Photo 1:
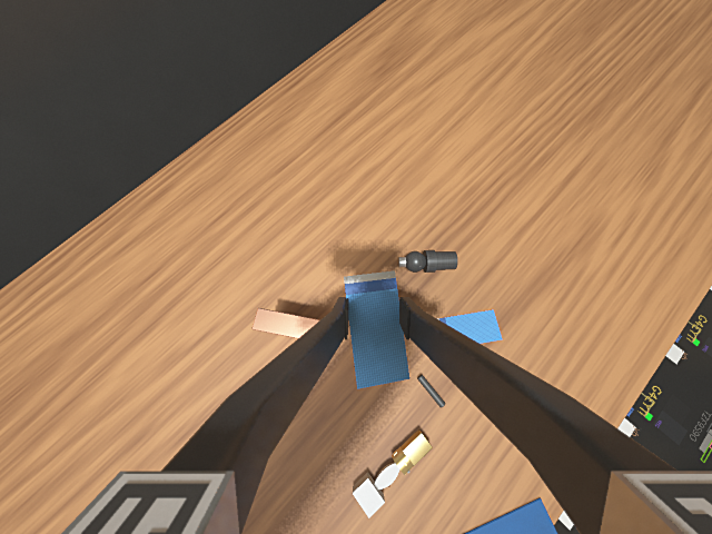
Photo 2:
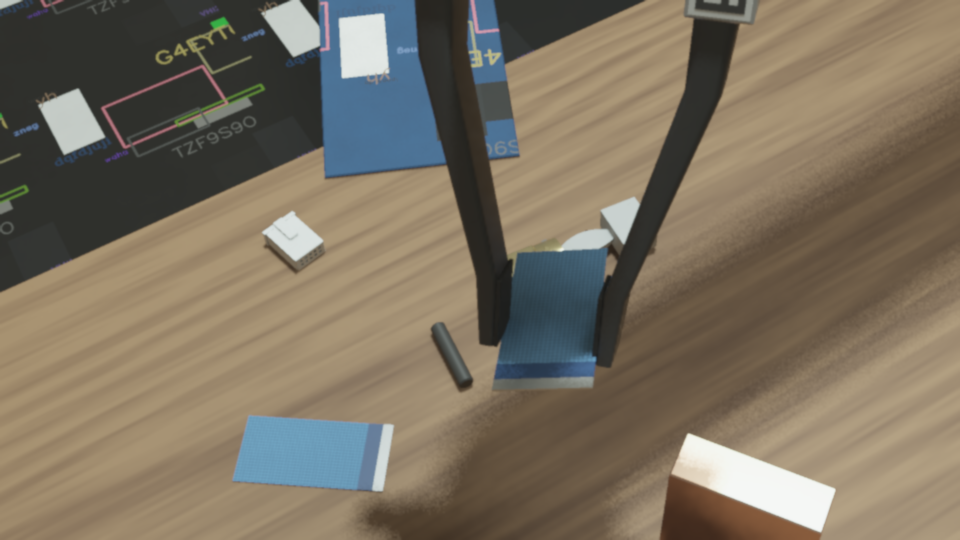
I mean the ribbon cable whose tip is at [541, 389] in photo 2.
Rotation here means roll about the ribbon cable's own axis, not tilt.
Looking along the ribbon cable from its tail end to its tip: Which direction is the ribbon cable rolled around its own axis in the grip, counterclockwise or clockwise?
clockwise
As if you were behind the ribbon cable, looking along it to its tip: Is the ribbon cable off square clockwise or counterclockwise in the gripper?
clockwise
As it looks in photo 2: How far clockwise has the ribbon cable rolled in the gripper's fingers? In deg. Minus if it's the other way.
-10
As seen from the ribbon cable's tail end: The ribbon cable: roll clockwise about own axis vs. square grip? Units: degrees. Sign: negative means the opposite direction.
10
